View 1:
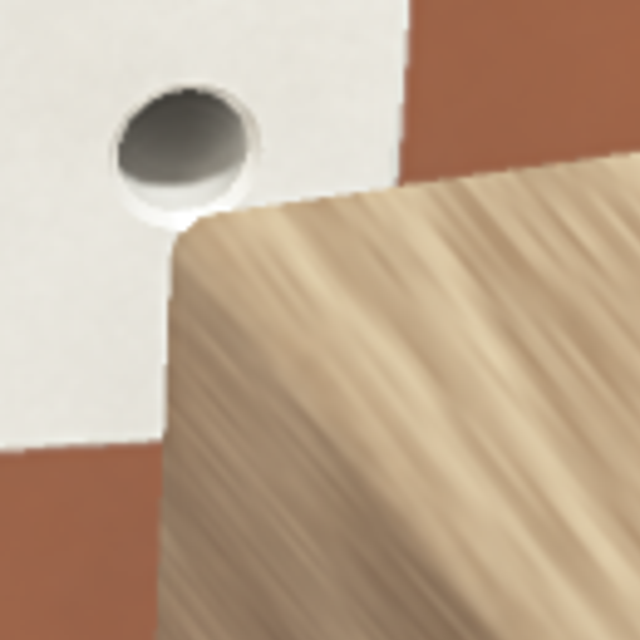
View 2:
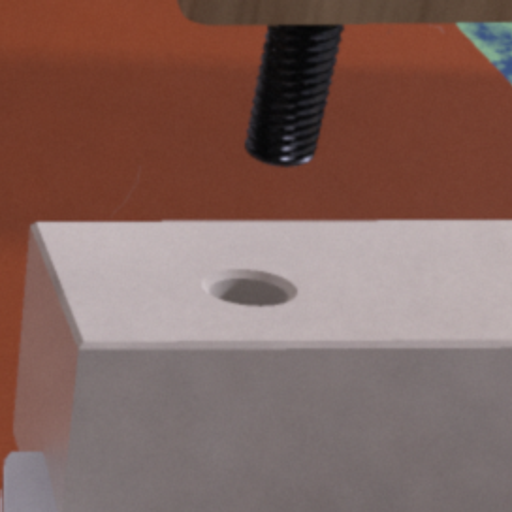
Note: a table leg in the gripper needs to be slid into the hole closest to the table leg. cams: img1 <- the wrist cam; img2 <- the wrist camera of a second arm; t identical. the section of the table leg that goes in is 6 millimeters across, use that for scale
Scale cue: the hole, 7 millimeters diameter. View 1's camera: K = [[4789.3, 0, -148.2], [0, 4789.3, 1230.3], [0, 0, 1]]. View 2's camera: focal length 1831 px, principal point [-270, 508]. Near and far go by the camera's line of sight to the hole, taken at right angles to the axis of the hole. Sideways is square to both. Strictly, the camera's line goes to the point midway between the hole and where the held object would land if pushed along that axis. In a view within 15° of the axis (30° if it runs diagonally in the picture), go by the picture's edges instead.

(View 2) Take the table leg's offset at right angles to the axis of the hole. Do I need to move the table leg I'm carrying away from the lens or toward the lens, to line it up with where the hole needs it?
I need to move it away from the lens.
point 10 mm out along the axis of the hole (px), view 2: [265, 180]
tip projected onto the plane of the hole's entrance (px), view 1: [238, 155]
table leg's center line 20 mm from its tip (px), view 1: [433, 451]
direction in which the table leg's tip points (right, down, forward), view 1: [-0.29, -0.59, 0.76]
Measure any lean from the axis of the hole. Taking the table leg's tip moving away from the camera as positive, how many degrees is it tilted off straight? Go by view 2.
10°
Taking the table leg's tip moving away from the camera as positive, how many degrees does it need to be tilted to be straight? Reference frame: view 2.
-10°
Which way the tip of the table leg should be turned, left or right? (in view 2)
It should be turned to the right.
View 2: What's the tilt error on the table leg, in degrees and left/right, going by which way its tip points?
3° left
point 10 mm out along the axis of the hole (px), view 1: [216, 239]
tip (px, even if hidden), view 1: [284, 269]
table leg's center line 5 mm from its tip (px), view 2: [290, 96]
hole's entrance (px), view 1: [185, 156]
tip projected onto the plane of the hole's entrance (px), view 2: [256, 300]
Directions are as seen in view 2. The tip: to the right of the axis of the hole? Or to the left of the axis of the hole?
right
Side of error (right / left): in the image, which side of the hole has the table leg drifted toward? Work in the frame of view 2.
Right
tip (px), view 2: [279, 150]
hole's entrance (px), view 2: [249, 287]
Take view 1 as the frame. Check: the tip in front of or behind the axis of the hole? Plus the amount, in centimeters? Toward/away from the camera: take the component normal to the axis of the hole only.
behind, 0.12 cm
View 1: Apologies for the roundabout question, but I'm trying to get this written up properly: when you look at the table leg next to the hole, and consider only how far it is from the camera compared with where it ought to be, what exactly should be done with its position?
Move it closer to the camera
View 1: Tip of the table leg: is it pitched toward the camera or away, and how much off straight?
Toward, 4°
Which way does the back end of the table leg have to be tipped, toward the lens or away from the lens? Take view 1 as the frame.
Toward the lens
